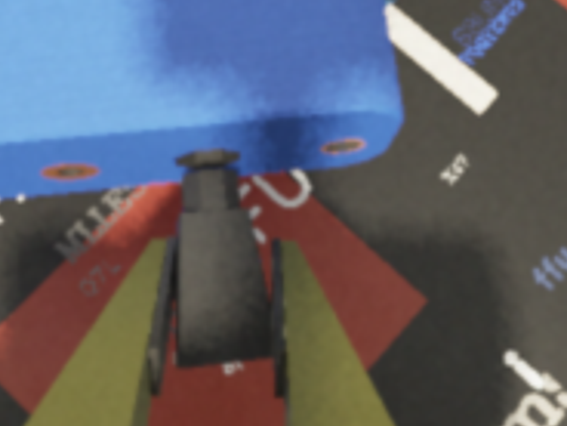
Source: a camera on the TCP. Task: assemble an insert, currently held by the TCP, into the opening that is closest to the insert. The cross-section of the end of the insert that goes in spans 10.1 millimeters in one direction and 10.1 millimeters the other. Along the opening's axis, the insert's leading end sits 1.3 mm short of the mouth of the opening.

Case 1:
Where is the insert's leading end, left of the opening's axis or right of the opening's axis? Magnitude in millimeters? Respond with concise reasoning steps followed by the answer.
Tip at [208, 174], opening at [208, 159]
Gap along the axis ≈ 1.3 mm
Pushed straight in, it lands at [208, 167]
Its miss has a component of 0.7 px left
Scale that way ≈ 5.58 px/mm
Offset = 0.7 / 5.58 = 0.1 mm
Answer: 0.1 mm left
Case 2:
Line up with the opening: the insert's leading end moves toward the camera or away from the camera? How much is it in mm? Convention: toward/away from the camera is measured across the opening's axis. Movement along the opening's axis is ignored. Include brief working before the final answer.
Tip at [208, 174], opening at [208, 159]
Gap along the axis ≈ 1.3 mm
Pushed straight in, it lands at [208, 167]
Its miss has a component of 8.0 px away from the camera
Scale that way ≈ 1.57 px/mm
Offset = 8.0 / 1.57 = 5.1 mm
Answer: 5.1 mm toward
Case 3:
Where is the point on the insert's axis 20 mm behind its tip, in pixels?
[219, 284]
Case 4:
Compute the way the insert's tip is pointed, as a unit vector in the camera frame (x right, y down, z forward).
[-0.10, -0.99, 0.13]
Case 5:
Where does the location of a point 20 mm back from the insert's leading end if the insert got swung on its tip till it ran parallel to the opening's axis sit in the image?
[218, 283]
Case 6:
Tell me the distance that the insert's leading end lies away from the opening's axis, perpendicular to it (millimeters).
5.1
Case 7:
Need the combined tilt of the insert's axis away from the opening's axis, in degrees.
6
